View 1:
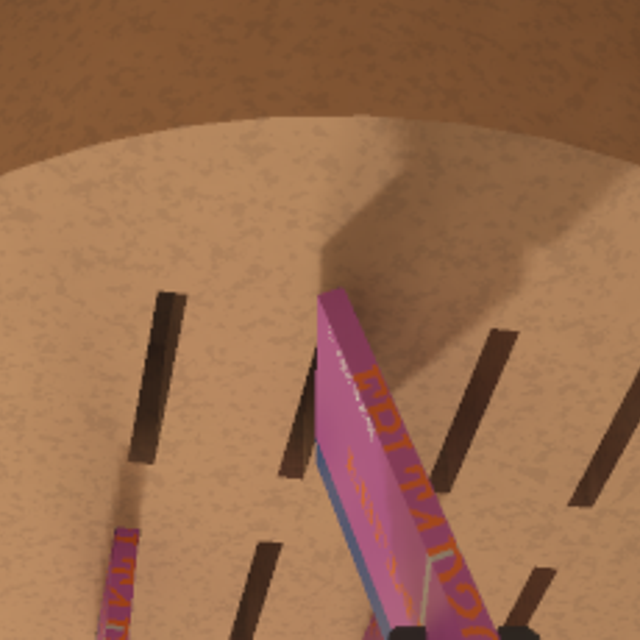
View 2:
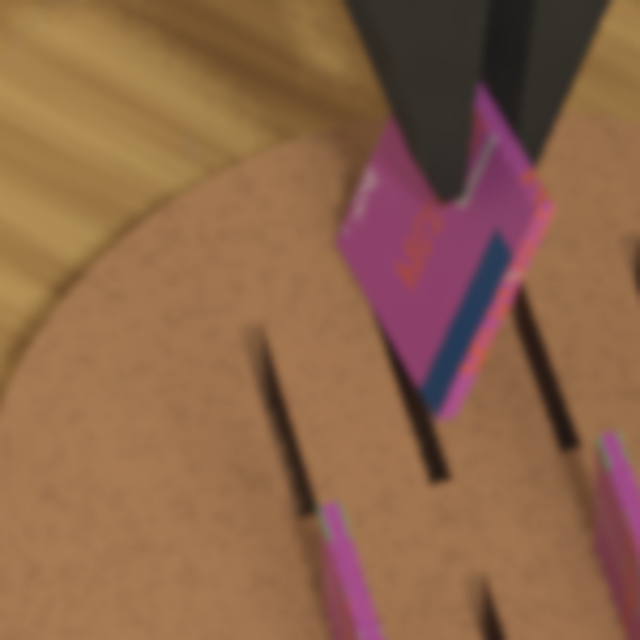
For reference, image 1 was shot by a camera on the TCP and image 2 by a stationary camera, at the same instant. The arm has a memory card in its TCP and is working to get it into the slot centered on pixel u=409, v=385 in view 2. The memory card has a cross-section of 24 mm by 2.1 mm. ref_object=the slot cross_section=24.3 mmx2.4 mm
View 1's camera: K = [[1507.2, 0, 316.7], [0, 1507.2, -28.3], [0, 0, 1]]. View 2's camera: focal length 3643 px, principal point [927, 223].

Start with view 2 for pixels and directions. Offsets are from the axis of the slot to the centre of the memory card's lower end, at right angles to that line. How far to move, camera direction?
5.7 mm toward the camera.
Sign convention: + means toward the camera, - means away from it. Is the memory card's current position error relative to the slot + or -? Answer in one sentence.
The error is -.
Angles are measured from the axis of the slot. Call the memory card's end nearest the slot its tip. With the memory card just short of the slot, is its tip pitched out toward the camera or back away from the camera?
Out toward the camera
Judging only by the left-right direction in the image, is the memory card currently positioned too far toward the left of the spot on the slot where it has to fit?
Yes
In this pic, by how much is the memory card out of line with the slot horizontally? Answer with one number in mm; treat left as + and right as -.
+1.2 mm
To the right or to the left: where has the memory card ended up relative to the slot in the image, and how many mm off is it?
To the left, 1.2 mm
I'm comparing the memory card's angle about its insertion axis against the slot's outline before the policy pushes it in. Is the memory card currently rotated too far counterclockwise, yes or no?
Yes.
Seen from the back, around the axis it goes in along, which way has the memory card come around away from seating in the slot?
Counterclockwise
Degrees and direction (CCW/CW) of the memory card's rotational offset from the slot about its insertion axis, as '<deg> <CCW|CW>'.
10 CCW
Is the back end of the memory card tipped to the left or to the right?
right
